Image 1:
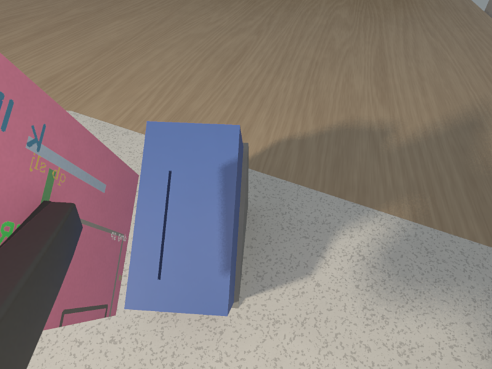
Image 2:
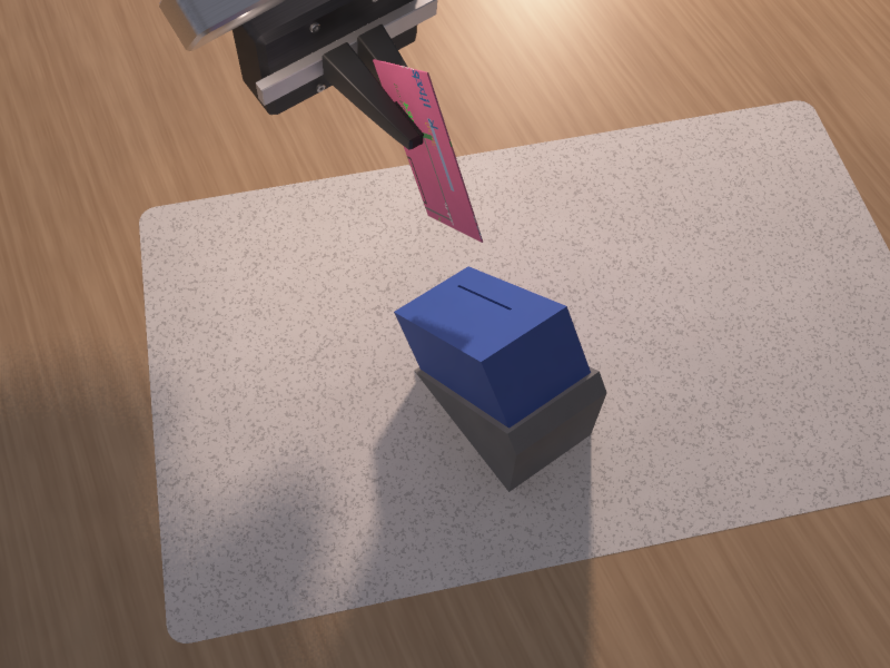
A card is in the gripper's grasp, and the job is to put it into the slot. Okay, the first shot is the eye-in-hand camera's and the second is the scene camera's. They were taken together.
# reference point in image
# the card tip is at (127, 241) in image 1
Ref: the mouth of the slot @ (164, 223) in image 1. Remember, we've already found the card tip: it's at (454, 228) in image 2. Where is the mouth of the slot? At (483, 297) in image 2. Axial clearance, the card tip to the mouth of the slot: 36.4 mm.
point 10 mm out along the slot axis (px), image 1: (158, 222)
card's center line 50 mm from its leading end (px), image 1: (46, 215)
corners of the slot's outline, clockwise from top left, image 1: (168, 172), (171, 172), (160, 277), (157, 277)
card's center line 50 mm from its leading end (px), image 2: (423, 138)
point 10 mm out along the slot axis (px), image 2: (476, 280)
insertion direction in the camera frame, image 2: [0.37, 0.82, 0.45]
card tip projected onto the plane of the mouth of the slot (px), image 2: (479, 289)
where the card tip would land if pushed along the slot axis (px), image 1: (156, 242)

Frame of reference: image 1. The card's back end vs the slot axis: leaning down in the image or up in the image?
up

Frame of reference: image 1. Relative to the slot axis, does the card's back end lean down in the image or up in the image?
up

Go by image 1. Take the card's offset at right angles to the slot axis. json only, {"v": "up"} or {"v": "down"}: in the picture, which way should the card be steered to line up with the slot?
{"v": "up"}

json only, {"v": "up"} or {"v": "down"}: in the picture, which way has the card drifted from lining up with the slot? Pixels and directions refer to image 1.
{"v": "down"}

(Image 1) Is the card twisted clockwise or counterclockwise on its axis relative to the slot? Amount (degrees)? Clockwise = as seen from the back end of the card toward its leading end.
0°

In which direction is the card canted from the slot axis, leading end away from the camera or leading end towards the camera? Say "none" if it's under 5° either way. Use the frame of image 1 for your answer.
none

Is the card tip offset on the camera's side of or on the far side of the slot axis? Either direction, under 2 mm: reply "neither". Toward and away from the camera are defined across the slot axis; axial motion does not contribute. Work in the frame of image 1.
far side

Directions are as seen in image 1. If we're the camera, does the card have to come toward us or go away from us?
toward us

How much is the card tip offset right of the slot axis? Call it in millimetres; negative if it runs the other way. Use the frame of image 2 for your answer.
-0.4
